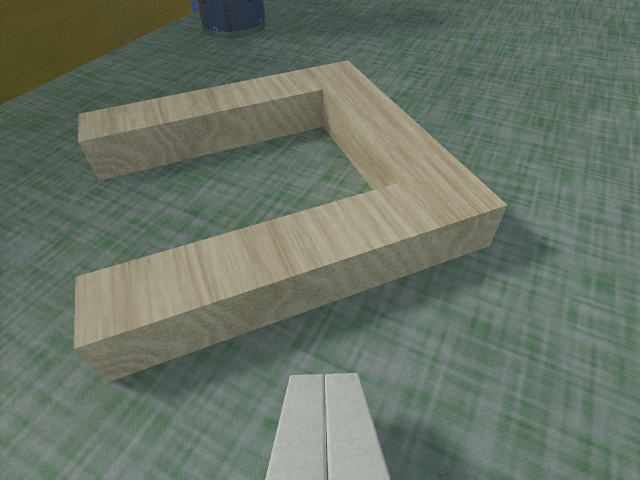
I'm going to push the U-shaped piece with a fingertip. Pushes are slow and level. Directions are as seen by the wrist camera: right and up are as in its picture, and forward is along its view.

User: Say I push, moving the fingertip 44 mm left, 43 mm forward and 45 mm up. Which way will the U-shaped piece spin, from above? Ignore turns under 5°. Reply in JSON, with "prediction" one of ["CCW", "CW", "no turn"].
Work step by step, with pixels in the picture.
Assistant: The push goes from (325, 407) to (206, 240).
In the picture, it goes mostly up.
The center of mass is at (291, 165).
The push's line passes left of the center of mass.
Pushing up, left of the center of mass, turns it clockwise.
Answer: {"prediction": "CW"}
